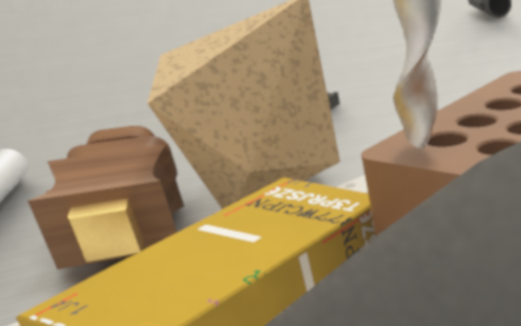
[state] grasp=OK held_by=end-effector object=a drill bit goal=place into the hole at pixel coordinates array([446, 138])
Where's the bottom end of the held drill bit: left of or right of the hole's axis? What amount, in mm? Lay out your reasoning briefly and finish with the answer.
Leading end at [415, 136], hole at [446, 138]
Gap along the axis ≈ 3.8 mm
Pushed straight in, it lands at [416, 148]
Its miss has a component of 30.3 px left
Scale that way ≈ 3.48 px/mm
Offset = 30.3 / 3.48 = 8.7 mm
So: 8.7 mm left

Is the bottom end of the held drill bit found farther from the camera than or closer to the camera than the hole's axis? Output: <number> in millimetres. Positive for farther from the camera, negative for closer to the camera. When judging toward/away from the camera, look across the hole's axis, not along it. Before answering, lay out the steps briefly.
Leading end at [415, 136], hole at [446, 138]
Gap along the axis ≈ 3.8 mm
Pushed straight in, it lands at [416, 148]
Its miss has a component of 7.1 px closer to the camera
Scale that way ≈ 1.19 px/mm
Offset = 7.1 / 1.19 = 6.0 mm
So: -6.0

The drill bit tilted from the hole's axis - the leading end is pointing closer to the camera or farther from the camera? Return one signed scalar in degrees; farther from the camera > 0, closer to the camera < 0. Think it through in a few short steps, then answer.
If it were straight, the drill bit would be seen about 71° from end-on
It's seen about 54° from end-on
Its back end leans 71 - 54 = 17° closer to the camera, so its leading end points farther from the camera
So: 17

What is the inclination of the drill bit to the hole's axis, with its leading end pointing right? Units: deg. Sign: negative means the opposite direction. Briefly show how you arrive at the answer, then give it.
Leading end at [415, 136]
30 mm back along its center line: [416, 40]
If it were straight, that would be at [400, 28]
The difference has a component of 14.9 px right
At about 3.91 px/mm, that's 14.9 / 3.91 = 3.8 mm
Its back end leans asin(3.8 / 30) = 7° that way, so its leading end points left
So: -7
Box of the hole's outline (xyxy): [425, 131, 467, 146]
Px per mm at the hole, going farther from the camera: 1.2
